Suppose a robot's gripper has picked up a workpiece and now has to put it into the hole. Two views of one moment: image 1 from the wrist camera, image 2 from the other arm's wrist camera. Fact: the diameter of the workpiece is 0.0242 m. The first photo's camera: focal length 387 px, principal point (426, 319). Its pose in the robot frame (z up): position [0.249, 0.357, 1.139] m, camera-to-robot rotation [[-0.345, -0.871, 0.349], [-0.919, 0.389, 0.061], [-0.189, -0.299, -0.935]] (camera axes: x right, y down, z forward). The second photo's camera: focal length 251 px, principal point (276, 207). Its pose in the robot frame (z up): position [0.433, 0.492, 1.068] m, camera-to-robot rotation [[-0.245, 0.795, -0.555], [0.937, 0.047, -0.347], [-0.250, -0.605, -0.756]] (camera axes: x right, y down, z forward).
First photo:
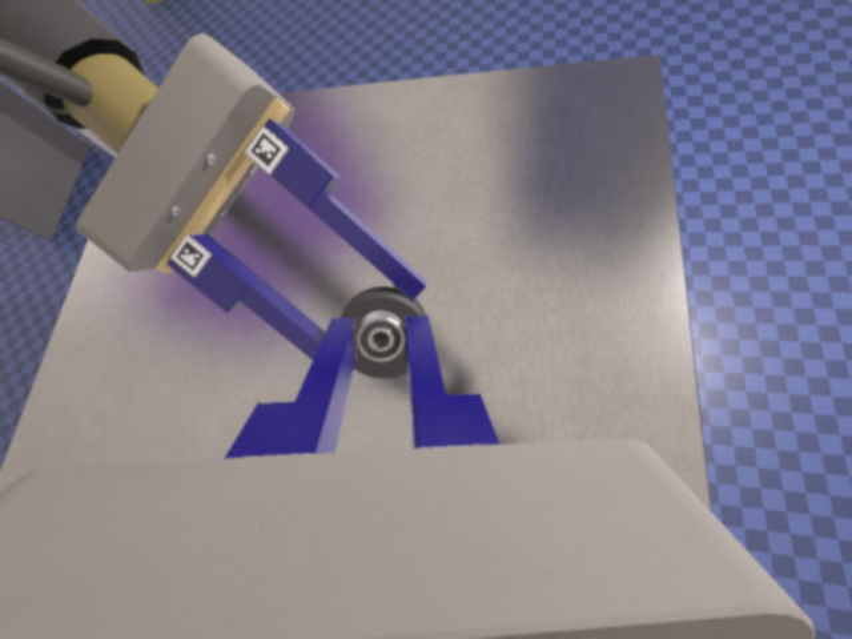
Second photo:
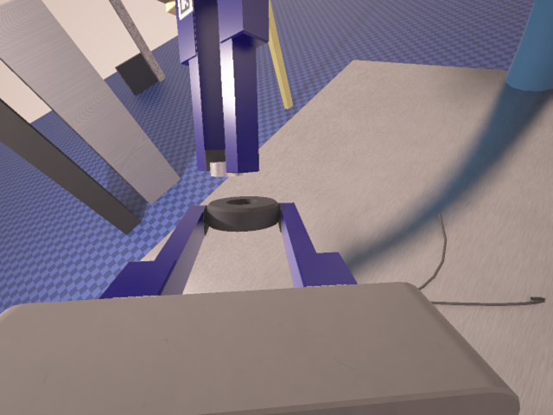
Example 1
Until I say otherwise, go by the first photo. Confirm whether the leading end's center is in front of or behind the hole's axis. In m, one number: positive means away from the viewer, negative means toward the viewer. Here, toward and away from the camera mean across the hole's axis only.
-0.0122
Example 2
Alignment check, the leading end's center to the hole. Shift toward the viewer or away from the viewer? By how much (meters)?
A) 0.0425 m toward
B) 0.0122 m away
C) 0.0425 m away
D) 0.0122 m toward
B
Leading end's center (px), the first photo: (381, 332)
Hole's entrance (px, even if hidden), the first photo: (384, 338)
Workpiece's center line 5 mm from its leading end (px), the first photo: (381, 336)
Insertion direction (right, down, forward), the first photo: [-0.07, -0.35, 0.93]
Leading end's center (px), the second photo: (227, 175)
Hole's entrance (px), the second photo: (242, 201)
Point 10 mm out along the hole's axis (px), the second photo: (241, 188)
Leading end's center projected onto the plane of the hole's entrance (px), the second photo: (229, 204)
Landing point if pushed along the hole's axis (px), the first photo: (382, 318)
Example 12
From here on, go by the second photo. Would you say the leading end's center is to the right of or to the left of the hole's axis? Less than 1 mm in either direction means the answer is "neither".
Left
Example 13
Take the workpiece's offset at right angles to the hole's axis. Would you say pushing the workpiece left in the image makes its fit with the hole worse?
Yes
